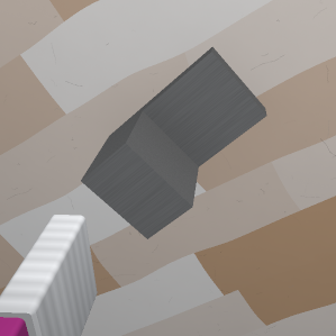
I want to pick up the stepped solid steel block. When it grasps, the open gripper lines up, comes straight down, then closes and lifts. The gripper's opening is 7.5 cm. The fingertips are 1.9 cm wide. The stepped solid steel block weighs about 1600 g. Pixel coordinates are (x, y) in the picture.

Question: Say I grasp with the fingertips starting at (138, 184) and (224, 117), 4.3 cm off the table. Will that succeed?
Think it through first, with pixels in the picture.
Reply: Way in: a finger hits the stepped solid steel block at (118, 192).
Answer: No
